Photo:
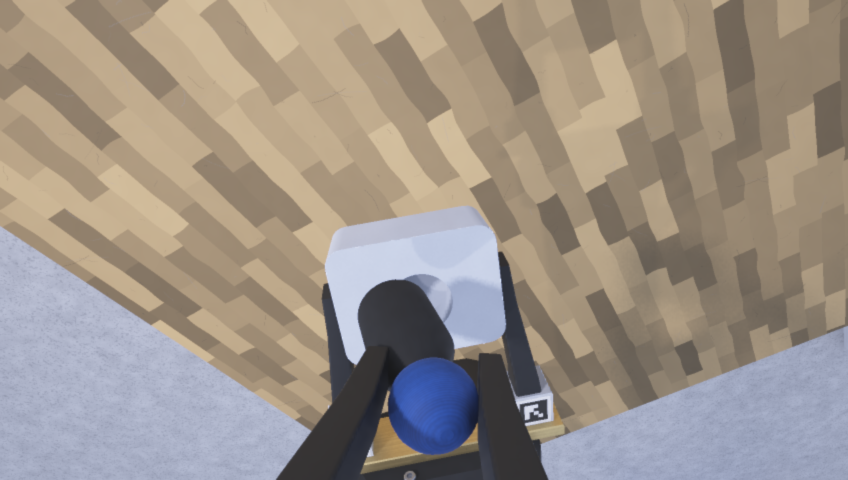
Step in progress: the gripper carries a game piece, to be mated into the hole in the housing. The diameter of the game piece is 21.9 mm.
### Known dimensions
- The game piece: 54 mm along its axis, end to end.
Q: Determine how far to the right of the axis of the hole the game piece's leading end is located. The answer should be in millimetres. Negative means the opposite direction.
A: -9
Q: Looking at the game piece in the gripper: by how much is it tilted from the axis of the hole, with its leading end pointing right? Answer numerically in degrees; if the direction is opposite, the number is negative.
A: -9
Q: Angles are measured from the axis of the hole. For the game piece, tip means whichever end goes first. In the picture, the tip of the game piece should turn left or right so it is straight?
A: right
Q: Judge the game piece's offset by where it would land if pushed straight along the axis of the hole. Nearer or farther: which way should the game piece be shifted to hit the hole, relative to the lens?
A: Farther
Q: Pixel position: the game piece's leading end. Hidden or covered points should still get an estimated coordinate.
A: (394, 312)
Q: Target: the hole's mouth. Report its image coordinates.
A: (420, 303)
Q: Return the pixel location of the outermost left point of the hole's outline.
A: (388, 308)
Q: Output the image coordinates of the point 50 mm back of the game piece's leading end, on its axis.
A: (441, 423)
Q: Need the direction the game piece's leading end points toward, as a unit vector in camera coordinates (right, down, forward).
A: [-0.25, -0.31, 0.92]
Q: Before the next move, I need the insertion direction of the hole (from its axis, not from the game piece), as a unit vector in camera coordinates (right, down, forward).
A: [-0.09, -0.33, 0.94]
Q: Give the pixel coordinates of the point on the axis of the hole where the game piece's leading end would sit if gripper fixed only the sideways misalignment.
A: (426, 336)
